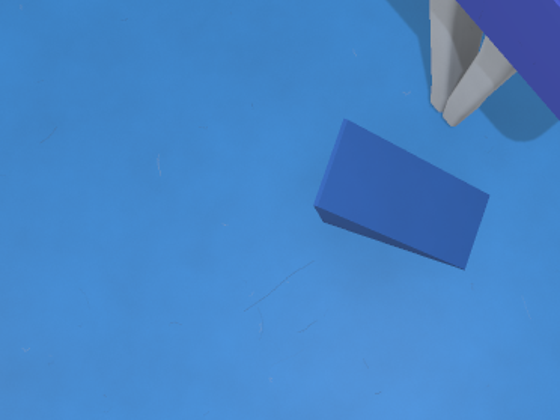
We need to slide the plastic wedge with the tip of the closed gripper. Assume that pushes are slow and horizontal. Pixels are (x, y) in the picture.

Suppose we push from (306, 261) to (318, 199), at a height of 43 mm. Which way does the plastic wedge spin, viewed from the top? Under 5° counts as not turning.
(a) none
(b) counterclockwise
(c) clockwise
c

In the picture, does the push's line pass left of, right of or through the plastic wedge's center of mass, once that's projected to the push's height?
Left of it

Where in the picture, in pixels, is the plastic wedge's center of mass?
(385, 195)

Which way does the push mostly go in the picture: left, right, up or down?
up
